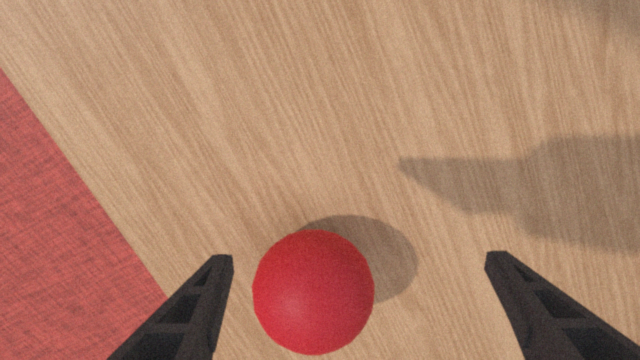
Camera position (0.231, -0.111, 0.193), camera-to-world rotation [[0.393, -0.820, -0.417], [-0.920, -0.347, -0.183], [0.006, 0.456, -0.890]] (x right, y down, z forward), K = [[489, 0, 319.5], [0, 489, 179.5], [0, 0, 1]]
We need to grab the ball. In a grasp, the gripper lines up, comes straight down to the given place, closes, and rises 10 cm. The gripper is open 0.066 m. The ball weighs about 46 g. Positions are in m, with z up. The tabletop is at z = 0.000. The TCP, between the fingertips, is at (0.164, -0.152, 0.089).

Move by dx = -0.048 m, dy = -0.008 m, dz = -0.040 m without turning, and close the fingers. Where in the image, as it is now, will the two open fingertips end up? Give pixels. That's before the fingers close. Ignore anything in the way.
(229, 302) and (403, 299)

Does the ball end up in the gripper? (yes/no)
no
